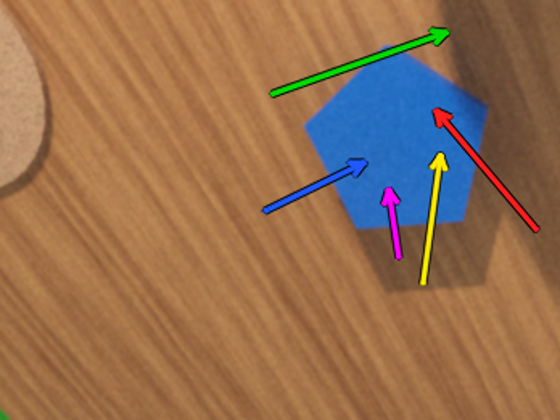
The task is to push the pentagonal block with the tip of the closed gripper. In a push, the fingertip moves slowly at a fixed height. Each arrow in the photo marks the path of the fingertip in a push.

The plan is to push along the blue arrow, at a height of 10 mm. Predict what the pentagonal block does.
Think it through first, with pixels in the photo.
The push goes from (265, 210) to (363, 162).
In the photo, it goes mostly right.
The center of mass is at (404, 144).
The push's line passes through the center of mass.
Pushing right, through the center of mass, slides it with almost no turn.
Answer: It slides along with almost no turn.
